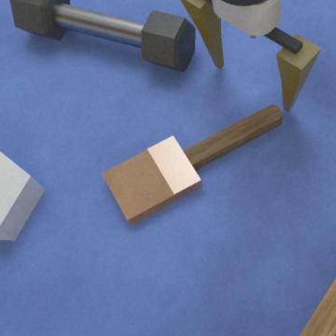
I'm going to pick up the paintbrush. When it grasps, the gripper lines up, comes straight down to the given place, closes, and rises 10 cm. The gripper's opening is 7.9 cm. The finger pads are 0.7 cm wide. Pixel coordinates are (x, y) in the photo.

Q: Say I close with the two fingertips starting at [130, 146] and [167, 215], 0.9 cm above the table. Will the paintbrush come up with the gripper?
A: Yes.
